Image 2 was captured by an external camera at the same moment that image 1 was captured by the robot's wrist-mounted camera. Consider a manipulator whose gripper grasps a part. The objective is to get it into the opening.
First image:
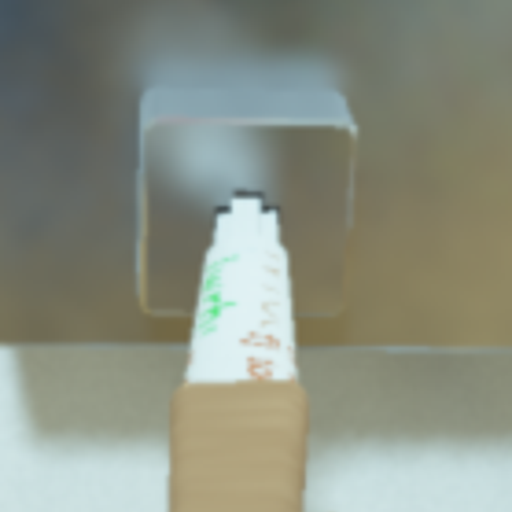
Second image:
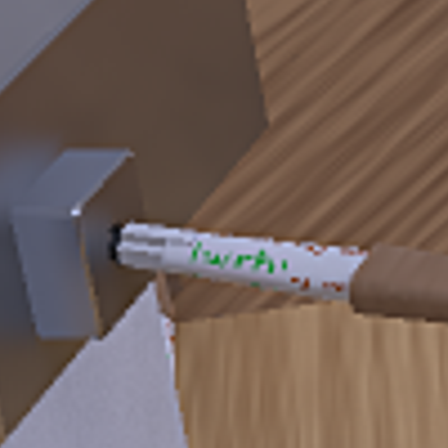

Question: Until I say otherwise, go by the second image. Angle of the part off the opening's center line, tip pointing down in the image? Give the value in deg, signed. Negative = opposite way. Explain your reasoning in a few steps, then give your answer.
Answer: Tip at [127, 244]
30 mm back along its center line: [371, 278]
If it were straight, that would be at [377, 249]
The difference has a component of 29.9 px down in the image
At about 9.19 px/mm, that's 29.9 / 9.19 = 3.3 mm
Its tail end leans asin(3.3 / 30) = 6° that way, so its tip points up in the image
Answer: -6

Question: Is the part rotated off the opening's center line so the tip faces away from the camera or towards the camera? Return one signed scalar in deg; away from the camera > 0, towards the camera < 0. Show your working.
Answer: Tip at [127, 244]
30 mm back along its center line: [371, 278]
If it were straight, that would be at [377, 249]
The difference has a component of 4.4 px towards the camera
At about 3.33 px/mm, that's 4.4 / 3.33 = 1.3 mm
Its tail end leans asin(1.3 / 30) = 2° that way, so its tip points away from the camera
Answer: 2

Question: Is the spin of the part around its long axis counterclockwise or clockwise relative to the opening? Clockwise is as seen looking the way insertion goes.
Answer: counterclockwise

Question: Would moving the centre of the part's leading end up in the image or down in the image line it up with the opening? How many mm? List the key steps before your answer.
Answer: Tip at [127, 244], opening at [118, 244]
Gap along the axis ≈ 1.1 mm
Pushed straight in, it lands at [118, 244]
Its miss has a component of 0.0 px up in the image
Scale that way ≈ 8.96 px/mm
Offset = 0.0 / 8.96 = 0.0 mm
Answer: 0.0 mm
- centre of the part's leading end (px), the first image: [247, 224]
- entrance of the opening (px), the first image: [247, 220]
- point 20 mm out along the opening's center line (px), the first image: [268, 320]
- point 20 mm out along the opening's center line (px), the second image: [283, 247]
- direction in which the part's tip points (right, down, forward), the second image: [-0.93, -0.15, 0.34]
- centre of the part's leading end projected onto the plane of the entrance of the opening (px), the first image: [246, 219]
